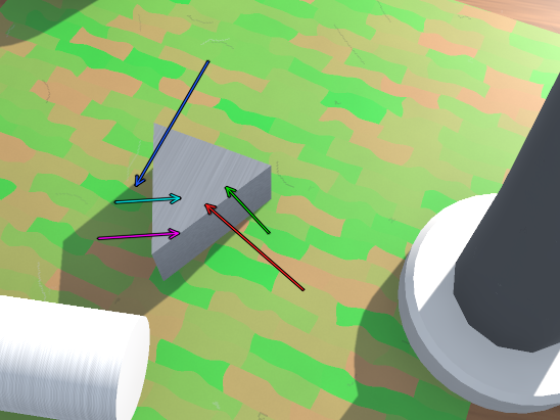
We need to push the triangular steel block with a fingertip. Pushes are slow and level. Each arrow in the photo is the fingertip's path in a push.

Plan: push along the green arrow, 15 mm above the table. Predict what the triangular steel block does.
It slides, and turns counterclockwise by about 30° (seen from above).
